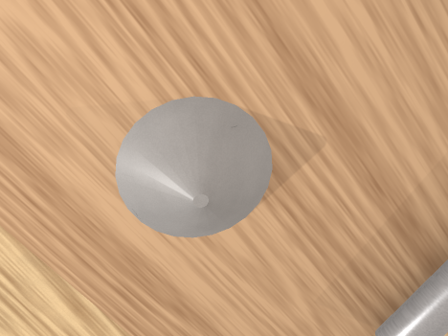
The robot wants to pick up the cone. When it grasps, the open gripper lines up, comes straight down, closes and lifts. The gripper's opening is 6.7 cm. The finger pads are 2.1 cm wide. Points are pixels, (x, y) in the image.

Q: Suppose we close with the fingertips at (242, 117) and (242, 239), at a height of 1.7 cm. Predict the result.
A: It slips out of the fingers as they lift.
